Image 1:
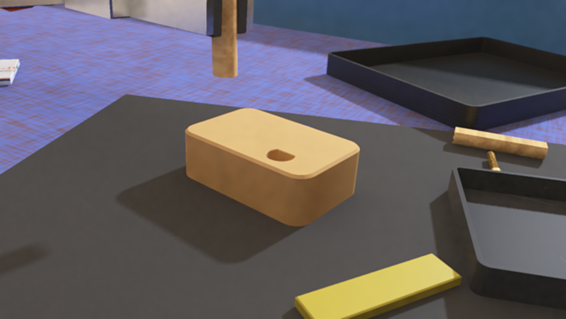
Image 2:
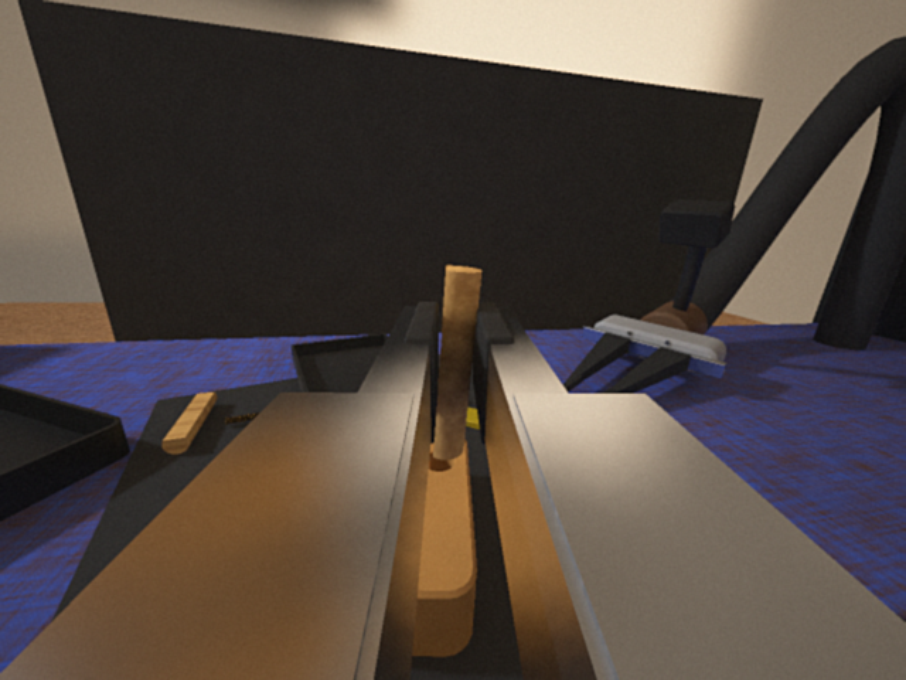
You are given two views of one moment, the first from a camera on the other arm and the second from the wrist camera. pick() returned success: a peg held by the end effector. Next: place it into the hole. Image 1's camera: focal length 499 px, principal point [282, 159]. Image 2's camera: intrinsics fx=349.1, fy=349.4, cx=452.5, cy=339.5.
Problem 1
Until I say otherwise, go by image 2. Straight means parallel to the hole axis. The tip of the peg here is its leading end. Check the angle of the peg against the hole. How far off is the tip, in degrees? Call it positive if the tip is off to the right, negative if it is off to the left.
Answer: -2°

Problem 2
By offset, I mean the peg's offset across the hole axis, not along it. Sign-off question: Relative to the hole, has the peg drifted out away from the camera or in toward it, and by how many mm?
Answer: In toward the camera, 37 mm

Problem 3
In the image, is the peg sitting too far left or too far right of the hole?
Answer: Right

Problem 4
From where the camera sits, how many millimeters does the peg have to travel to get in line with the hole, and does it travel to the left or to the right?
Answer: 2 mm, to the left

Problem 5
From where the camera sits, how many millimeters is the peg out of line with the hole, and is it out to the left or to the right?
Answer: 2 mm, to the right
